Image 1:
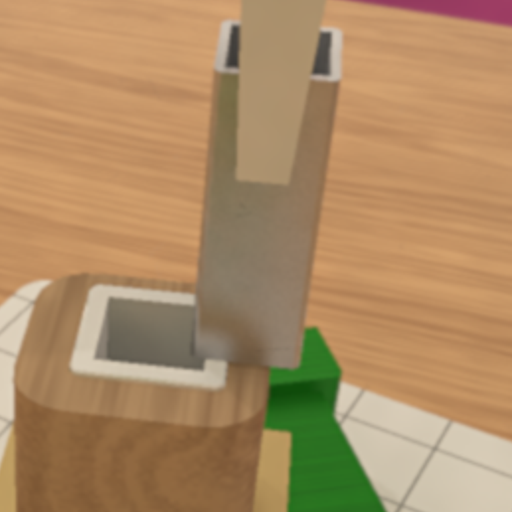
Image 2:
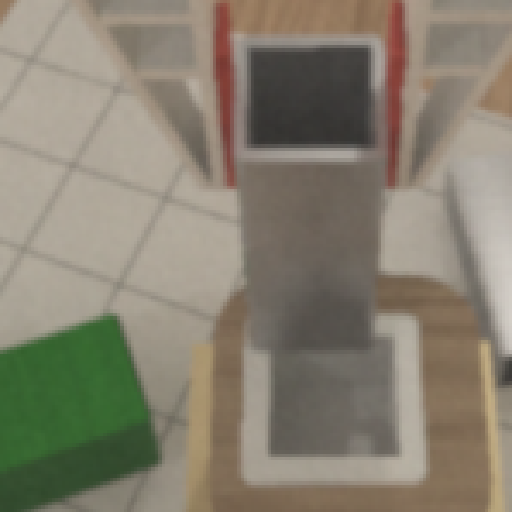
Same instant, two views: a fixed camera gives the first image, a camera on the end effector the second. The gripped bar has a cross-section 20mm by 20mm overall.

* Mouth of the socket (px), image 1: (154, 332)
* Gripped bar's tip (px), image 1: (247, 331)
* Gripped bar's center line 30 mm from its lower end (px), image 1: (262, 194)
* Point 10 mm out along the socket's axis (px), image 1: (157, 289)
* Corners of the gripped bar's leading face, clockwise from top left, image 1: (199, 295), (302, 306), (299, 369), (189, 357)
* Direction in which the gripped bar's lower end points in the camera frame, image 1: [-0.01, 0.79, 0.61]
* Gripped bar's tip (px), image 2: (311, 296)
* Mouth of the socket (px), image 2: (333, 394)
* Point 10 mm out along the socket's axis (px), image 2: (333, 368)
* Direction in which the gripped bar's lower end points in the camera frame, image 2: [0.01, 0.59, 0.81]
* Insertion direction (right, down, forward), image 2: [0.01, 0.59, 0.81]
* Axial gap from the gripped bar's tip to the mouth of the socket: 0 mm
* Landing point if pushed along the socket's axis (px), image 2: (311, 297)
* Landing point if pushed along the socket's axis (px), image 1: (247, 331)
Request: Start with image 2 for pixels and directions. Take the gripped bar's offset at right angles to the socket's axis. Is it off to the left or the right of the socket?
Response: left
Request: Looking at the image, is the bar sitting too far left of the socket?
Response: Yes
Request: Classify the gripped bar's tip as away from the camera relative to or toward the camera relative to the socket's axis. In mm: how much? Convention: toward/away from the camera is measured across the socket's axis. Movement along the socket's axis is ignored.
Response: Away, 17 mm
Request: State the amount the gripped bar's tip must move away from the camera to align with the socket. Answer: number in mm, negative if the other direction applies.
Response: -17
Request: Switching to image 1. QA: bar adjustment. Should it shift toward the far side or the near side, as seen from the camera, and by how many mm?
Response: Near side, 3 mm
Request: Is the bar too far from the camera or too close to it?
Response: Too far from the camera, by 3 mm.
